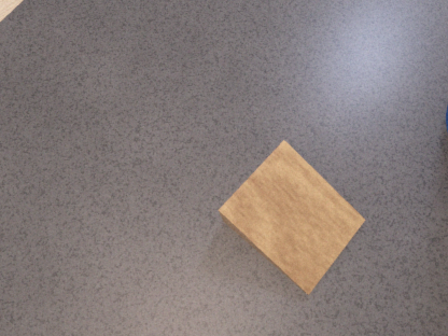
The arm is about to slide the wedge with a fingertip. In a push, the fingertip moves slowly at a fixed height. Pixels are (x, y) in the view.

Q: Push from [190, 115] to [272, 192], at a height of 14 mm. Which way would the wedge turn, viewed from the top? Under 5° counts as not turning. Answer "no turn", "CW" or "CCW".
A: no turn
